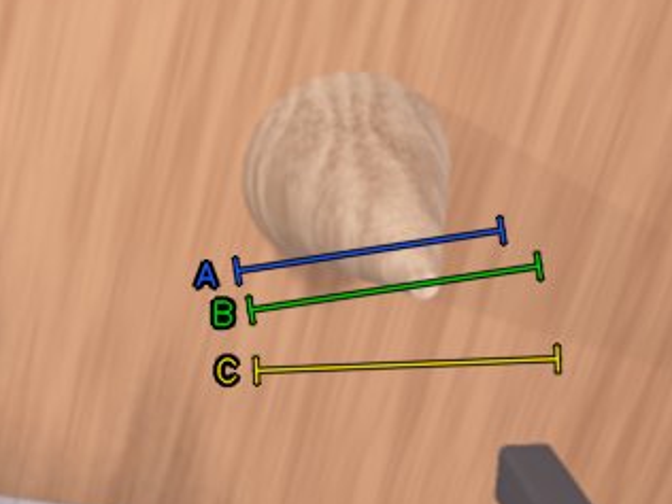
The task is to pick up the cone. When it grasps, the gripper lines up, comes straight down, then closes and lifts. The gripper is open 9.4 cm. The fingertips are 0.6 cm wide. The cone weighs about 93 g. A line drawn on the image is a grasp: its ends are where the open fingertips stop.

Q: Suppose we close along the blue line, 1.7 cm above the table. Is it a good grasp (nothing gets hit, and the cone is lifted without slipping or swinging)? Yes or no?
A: No
